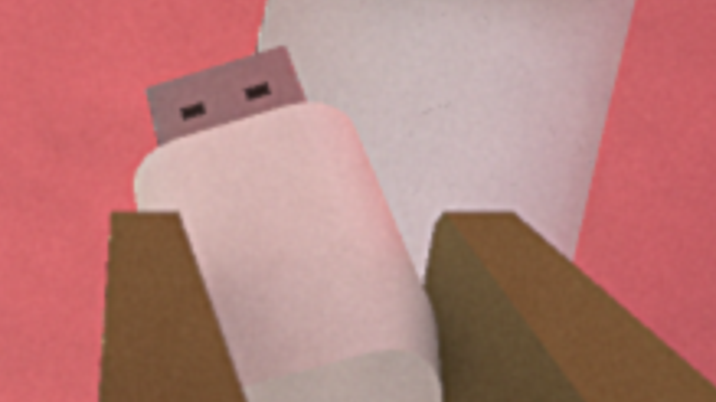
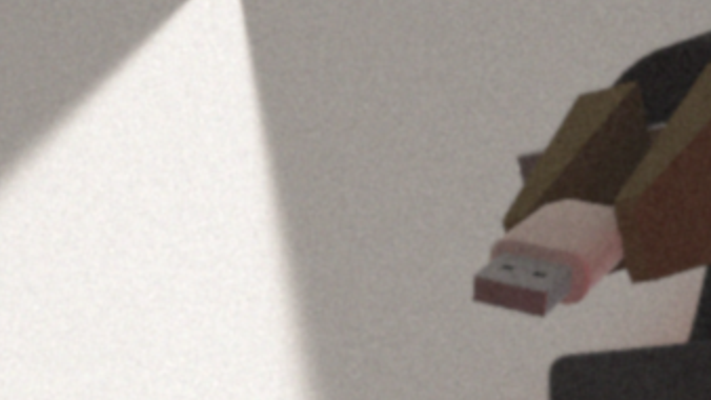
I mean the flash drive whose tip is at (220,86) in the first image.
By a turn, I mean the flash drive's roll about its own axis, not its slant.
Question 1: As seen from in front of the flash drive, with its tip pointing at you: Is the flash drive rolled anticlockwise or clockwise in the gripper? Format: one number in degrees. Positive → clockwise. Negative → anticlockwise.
+20

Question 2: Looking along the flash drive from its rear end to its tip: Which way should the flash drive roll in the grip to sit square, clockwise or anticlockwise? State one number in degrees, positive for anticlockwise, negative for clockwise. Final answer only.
-20

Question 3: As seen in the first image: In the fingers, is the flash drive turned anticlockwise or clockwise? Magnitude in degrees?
anticlockwise, 20°
